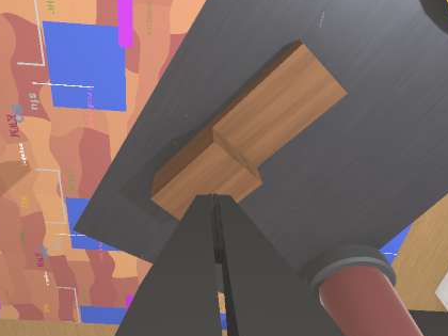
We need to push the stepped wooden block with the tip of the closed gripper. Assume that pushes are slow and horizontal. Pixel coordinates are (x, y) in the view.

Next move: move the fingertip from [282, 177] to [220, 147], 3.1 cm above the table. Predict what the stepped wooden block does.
It slides along with almost no turn.
